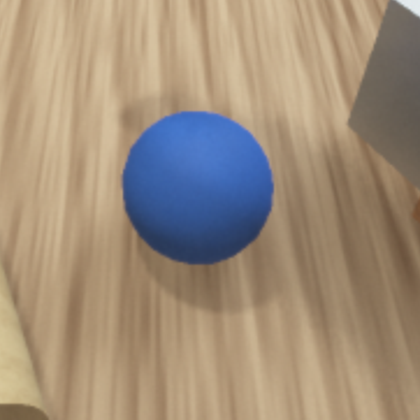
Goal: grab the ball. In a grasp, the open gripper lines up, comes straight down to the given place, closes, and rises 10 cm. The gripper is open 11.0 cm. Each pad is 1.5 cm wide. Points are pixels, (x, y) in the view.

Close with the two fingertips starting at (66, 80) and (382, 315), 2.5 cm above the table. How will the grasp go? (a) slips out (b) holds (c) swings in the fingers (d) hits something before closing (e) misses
b
